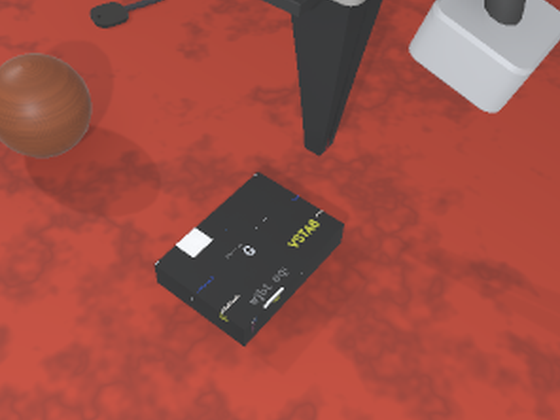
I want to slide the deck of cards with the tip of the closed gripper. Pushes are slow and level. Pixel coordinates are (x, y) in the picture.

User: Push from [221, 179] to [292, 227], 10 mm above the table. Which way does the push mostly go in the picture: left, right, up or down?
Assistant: right

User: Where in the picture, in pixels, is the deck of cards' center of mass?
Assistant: [251, 253]

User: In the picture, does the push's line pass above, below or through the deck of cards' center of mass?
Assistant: Above it

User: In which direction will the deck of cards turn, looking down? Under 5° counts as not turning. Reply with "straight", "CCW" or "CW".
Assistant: CW
